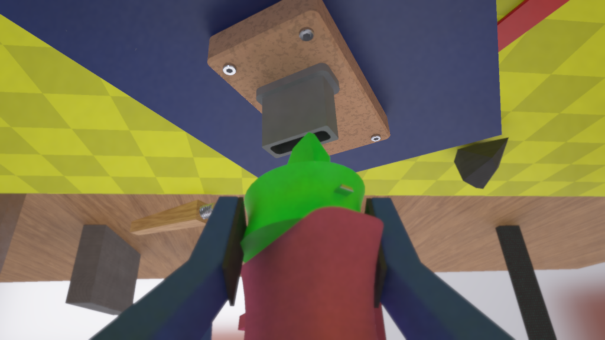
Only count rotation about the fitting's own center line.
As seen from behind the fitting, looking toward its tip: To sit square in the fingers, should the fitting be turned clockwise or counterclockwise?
Counterclockwise
